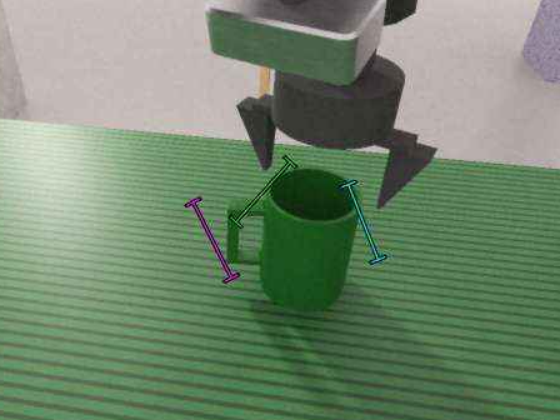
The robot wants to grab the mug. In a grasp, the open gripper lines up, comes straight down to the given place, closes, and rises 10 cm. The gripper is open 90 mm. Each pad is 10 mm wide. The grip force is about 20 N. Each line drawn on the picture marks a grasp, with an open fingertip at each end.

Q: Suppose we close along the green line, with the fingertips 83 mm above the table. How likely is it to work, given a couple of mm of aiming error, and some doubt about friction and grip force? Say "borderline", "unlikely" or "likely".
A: unlikely
